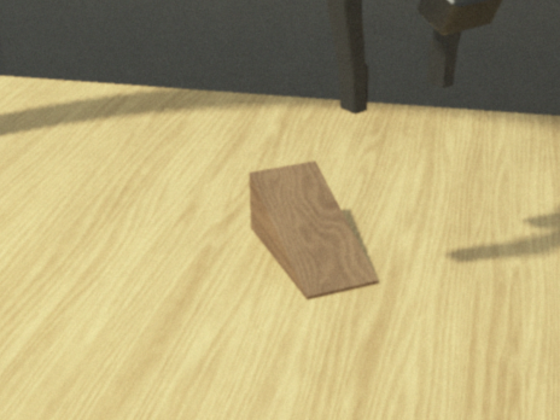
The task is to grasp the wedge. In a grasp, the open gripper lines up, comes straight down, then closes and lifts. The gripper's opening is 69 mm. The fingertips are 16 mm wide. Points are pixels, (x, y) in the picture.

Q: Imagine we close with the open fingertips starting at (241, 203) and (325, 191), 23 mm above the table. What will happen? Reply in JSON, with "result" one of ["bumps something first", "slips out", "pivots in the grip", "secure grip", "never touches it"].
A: {"result": "secure grip"}
